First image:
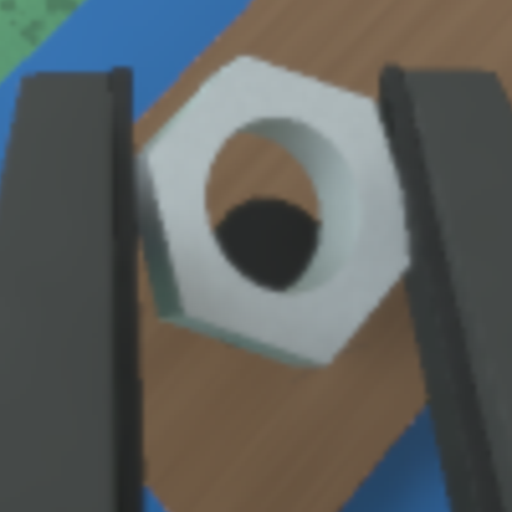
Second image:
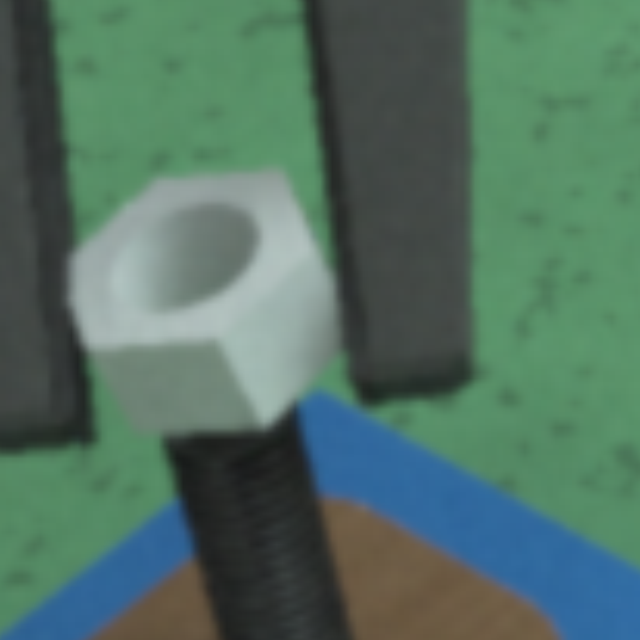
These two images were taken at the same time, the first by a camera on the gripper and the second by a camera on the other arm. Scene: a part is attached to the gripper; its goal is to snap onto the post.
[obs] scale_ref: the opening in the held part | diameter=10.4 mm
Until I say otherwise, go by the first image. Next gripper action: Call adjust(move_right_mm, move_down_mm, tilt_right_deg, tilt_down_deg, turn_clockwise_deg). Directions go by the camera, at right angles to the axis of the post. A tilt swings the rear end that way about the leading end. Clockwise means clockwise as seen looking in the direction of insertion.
adjust(2.1, 3.1, -11, 0, 0)
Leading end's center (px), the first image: (249, 214)
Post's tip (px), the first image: (273, 269)
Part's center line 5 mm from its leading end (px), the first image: (268, 207)
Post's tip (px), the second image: (225, 406)
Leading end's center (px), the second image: (234, 348)
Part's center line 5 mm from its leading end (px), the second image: (206, 295)
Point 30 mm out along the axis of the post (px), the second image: (132, 59)
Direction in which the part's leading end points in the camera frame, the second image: [0.25, 0.64, 0.73]
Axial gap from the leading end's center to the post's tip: 0.79 cm
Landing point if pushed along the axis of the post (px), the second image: (256, 432)
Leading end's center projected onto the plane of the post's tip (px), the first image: (241, 223)
